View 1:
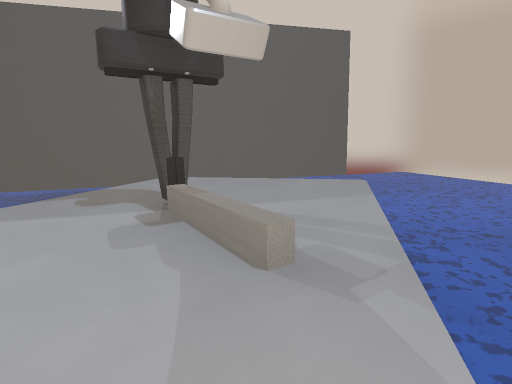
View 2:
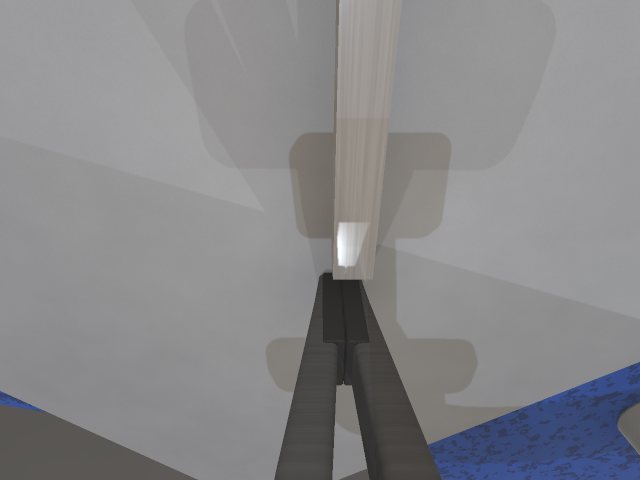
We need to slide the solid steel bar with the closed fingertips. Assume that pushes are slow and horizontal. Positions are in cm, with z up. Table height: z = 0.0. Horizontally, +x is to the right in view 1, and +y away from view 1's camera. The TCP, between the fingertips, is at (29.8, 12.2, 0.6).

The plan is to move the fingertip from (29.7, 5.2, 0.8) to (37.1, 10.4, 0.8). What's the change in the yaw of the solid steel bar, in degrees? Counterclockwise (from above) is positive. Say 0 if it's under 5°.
-42
